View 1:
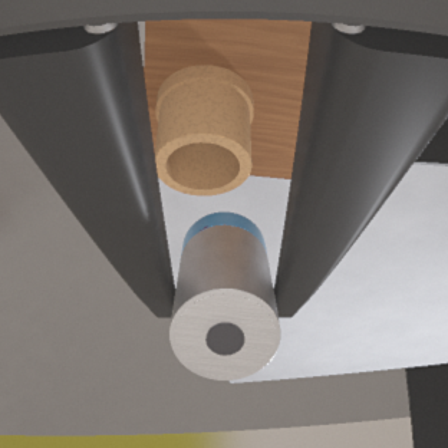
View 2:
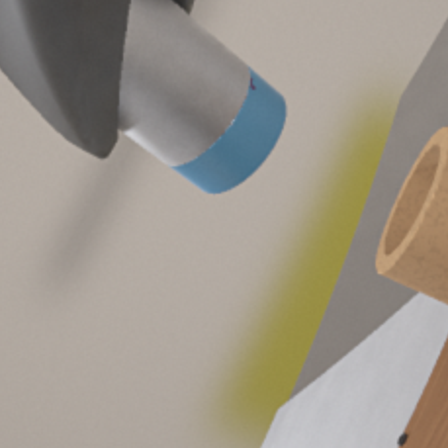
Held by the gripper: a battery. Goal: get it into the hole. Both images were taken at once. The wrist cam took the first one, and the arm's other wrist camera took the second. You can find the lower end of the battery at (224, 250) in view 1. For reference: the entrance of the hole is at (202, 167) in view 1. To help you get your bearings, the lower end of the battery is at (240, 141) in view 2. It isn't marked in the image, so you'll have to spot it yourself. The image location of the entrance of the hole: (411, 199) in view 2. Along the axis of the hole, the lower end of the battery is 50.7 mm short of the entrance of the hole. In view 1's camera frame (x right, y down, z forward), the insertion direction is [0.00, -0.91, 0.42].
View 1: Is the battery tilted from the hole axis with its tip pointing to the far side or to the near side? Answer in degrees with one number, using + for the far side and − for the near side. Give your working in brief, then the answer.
If it were straight, the battery would be seen about 59° from end-on
It's seen about 25° from end-on
Its rear end leans 59 - 25 = 34° to the near side, so its tip points to the far side
Answer: 34
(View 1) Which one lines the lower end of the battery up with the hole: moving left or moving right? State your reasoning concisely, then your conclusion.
Tip at (224, 250), hole at (202, 167)
Gap along the axis ≈ 50.7 mm
Pushed straight in, it lands at (224, 153)
Its miss has a component of 21.1 px right
Scale that way ≈ 2.2 px/mm
Offset = 21.1 / 2.2 = 9.6 mm
Answer: Left
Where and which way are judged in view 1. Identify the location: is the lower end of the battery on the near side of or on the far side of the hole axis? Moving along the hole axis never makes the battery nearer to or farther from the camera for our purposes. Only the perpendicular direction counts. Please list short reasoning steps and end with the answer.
View 1: tip at (224, 250), hole at (202, 167)
View 2: tip at (240, 141), hole at (411, 199)
Let g be the gap along the axis, d the offset away from view 1's camera, and s the offset to the right in view 1
s ≈ 9.6 mm
In view 1 it looks 32.4 mm out along the axis: 0.76 g + 0.64 d - 0.02 s = 32.4
In view 2 it looks 47.1 mm out along the axis: 0.98 g + 0.19 d - 0.07 s = 47.1
Solving: g = 50.5 mm, d = -9.0 mm
Answer: Near side
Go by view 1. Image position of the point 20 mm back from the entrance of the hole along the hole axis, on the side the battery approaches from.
(201, 201)
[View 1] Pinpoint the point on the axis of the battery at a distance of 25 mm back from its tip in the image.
(224, 280)
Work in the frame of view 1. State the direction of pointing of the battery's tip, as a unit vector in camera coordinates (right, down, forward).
[-0.01, -0.52, 0.86]
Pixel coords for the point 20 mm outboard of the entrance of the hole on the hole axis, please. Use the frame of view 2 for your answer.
(349, 170)
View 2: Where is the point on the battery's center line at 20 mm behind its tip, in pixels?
(186, 98)
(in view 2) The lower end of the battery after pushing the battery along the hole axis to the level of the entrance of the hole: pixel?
(411, 221)
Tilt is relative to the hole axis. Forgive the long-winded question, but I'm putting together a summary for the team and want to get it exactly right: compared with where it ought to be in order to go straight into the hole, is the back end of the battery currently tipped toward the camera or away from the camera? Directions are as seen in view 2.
Toward
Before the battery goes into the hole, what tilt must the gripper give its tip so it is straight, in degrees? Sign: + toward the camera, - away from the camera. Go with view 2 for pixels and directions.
+32°
